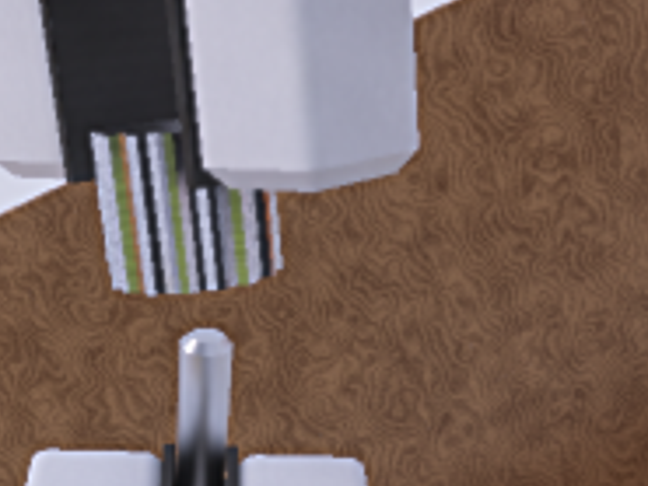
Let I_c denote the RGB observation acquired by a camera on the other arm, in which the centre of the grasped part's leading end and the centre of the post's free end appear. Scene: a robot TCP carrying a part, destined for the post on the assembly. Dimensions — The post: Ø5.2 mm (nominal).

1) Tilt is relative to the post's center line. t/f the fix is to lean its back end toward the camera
true
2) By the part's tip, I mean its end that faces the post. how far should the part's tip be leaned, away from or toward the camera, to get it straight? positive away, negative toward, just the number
+11°
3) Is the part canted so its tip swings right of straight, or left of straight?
Right
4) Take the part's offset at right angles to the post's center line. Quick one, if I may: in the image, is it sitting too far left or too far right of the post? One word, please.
left
